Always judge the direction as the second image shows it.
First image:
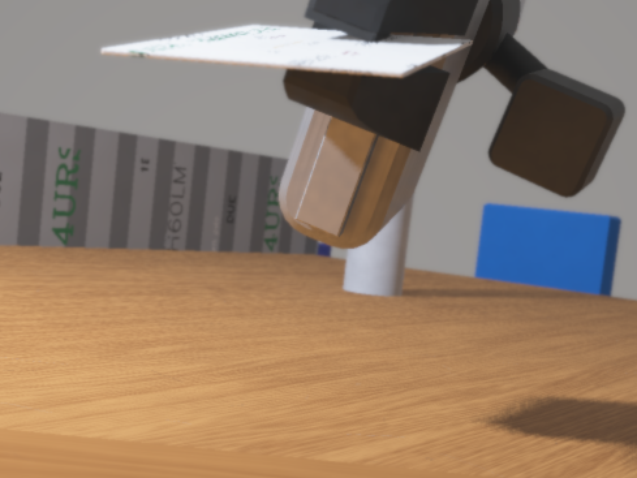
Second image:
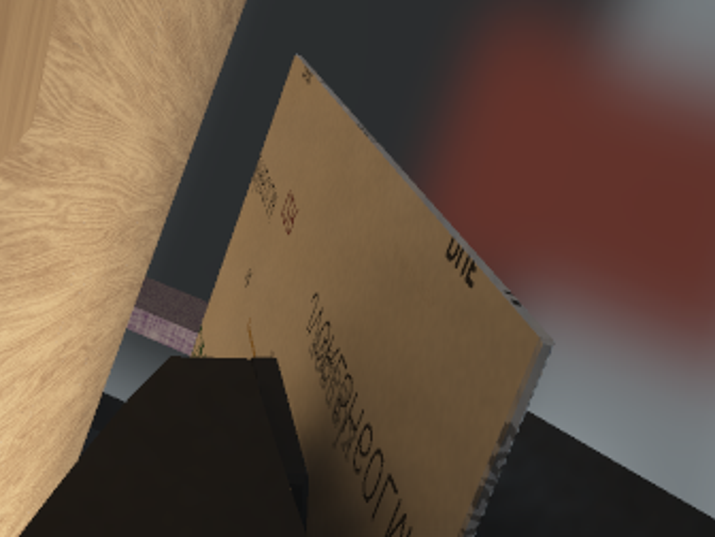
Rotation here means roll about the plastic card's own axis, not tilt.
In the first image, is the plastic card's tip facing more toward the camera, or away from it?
Toward
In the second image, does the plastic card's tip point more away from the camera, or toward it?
Away
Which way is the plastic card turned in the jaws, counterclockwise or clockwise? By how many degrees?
Clockwise, 16°
